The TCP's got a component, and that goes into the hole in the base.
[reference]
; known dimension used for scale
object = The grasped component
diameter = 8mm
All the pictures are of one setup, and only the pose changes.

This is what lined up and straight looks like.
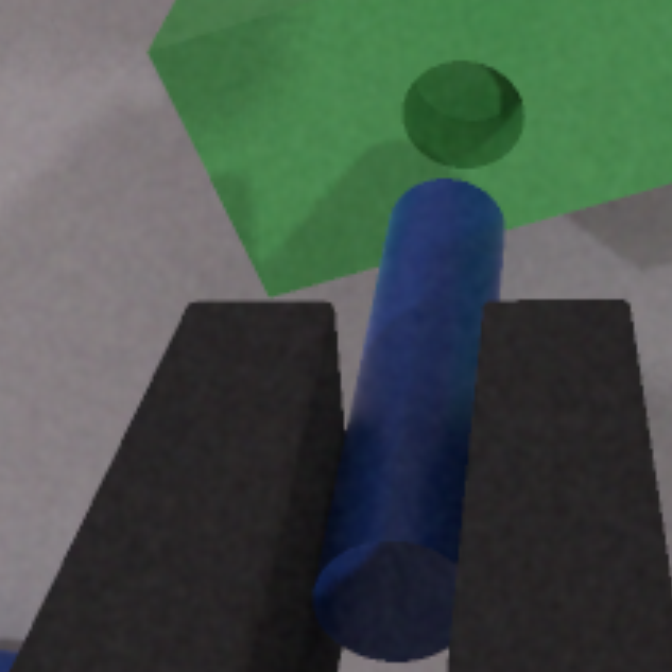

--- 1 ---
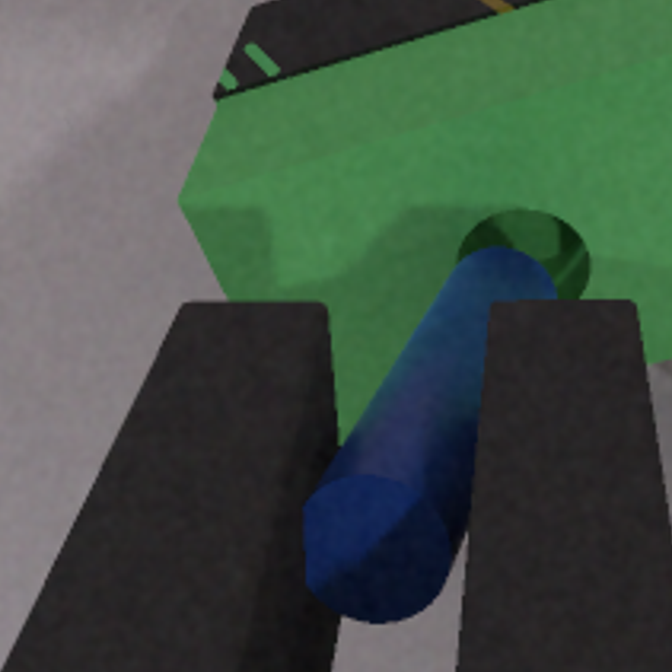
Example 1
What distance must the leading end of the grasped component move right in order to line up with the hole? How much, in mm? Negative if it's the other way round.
1.4

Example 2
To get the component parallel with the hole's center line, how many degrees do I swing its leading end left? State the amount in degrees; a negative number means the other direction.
9

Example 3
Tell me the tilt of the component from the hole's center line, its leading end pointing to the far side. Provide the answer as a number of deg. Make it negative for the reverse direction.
13

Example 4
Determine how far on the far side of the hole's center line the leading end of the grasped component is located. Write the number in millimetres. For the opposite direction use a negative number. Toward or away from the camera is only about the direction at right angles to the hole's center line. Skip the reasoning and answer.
1.4

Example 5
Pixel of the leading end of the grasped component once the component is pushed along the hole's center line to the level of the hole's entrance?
(502, 282)

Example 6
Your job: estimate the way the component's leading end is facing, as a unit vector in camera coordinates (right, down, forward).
[0.12, -0.20, 0.97]

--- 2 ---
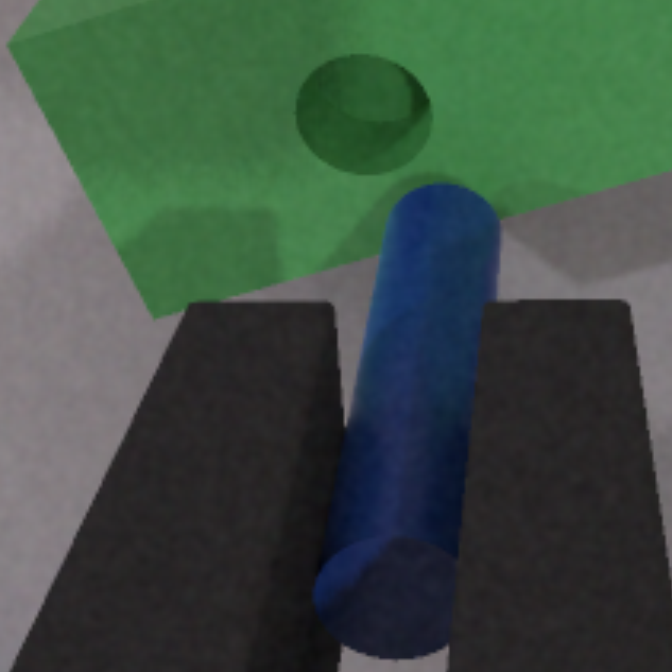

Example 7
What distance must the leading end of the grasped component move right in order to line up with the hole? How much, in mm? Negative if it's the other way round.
-6.9

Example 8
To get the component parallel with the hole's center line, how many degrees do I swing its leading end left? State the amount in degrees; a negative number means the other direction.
0

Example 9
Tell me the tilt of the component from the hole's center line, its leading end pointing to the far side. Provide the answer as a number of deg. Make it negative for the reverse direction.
1

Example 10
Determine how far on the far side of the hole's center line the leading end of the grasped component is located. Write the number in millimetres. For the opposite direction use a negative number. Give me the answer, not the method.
5.6

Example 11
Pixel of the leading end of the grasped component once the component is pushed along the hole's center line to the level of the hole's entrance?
(448, 201)

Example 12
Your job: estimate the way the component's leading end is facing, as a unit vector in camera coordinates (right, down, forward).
[-0.02, -0.42, 0.91]

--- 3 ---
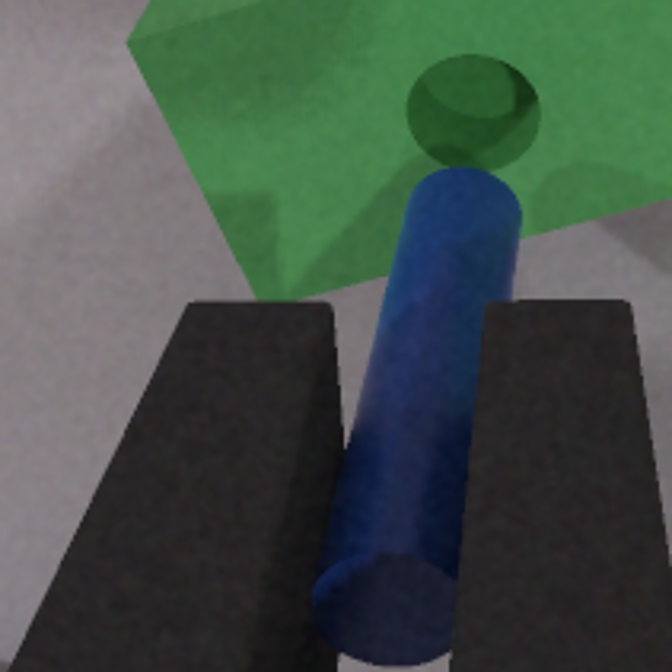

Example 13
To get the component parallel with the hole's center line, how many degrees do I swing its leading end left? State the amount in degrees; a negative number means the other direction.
1

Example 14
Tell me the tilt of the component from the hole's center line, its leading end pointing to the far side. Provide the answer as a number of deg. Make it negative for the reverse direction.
-2

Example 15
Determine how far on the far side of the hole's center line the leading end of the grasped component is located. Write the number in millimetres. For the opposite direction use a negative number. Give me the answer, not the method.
4.6

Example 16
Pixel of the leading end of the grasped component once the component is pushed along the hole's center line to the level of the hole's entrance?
(471, 170)

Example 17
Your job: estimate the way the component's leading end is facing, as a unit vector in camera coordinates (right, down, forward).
[0.03, -0.47, 0.88]

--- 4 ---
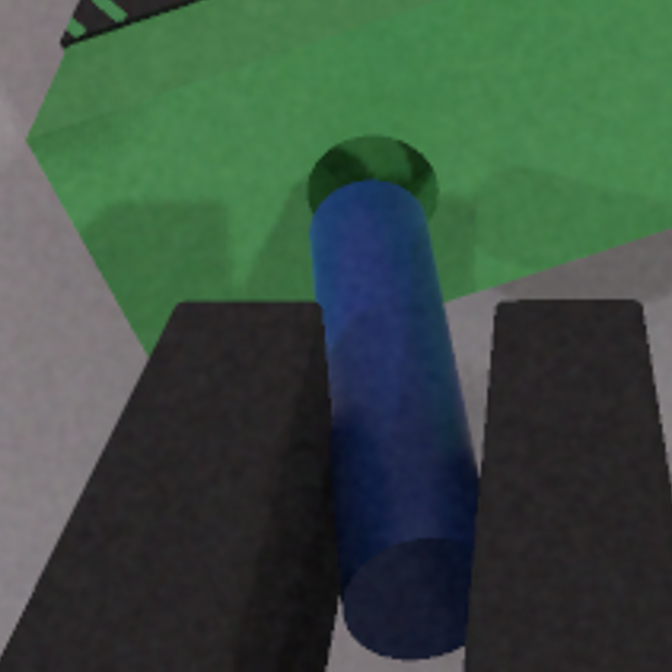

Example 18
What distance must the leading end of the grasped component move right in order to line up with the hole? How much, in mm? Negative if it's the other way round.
0.1

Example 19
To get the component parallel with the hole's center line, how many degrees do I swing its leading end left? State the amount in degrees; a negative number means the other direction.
-6

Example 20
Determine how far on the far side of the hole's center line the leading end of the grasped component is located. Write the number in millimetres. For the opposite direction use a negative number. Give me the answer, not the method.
-1.3

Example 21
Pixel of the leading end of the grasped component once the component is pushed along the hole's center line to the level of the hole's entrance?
(372, 176)

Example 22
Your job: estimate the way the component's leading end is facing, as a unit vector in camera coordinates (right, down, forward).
[-0.21, -0.43, 0.88]

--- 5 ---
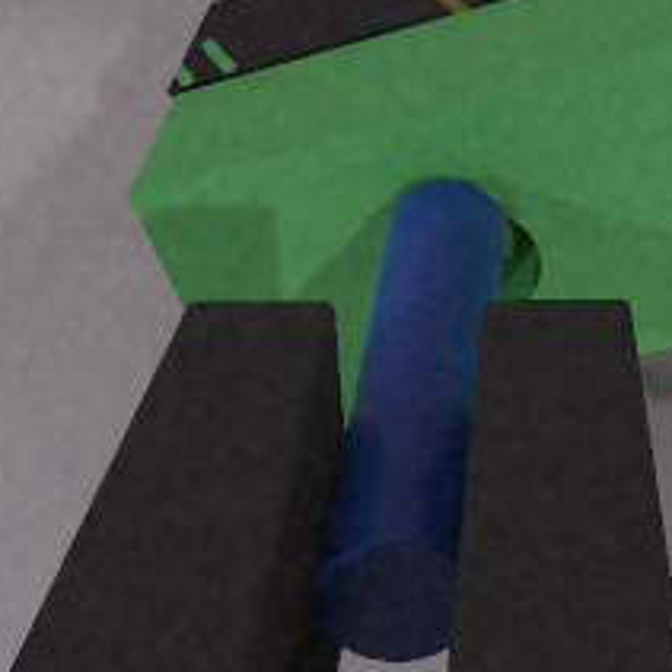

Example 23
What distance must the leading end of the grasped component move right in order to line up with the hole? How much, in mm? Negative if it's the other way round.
2.2

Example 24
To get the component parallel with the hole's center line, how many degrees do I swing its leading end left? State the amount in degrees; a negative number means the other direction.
0

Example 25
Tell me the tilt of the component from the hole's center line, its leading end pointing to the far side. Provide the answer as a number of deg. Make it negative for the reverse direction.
0

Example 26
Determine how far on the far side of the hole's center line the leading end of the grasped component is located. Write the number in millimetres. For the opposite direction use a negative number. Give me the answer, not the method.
-3.9

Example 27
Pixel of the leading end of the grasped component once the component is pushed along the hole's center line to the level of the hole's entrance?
(449, 216)

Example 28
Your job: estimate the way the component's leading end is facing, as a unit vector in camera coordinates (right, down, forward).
[-0.01, -0.43, 0.90]

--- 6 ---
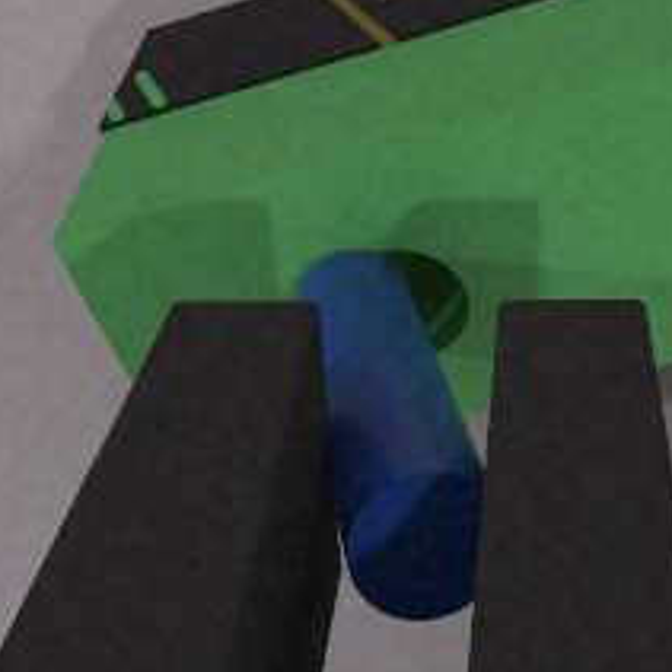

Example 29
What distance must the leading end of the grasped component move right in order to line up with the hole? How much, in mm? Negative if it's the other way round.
3.4

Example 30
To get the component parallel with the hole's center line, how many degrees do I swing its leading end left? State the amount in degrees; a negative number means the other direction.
-10

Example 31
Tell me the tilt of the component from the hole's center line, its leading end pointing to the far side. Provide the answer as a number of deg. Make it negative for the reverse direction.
18

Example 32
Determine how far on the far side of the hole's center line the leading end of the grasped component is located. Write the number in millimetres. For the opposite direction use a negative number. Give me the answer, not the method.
-0.6

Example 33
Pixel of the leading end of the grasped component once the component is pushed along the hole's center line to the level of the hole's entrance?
(355, 291)

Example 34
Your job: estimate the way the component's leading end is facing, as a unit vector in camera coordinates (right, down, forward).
[-0.25, -0.19, 0.95]

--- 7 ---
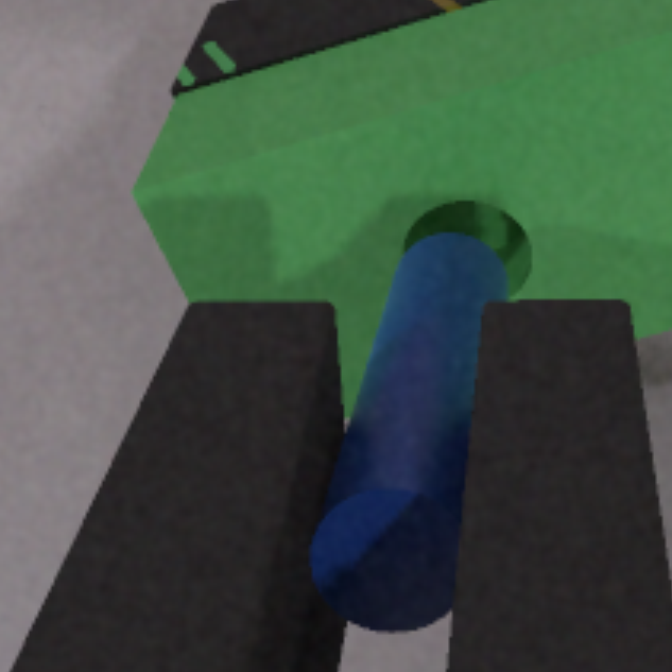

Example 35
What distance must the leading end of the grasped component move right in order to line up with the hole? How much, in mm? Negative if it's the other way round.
0.9

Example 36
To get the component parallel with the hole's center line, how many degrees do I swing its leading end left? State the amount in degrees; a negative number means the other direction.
2

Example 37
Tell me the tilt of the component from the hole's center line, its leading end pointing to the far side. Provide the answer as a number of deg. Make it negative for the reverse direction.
11

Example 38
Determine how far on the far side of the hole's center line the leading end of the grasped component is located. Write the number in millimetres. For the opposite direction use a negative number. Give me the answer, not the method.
-1.1

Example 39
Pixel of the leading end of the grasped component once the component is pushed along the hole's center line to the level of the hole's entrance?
(456, 242)

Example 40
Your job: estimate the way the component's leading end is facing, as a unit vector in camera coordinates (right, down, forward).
[-0.01, -0.25, 0.97]
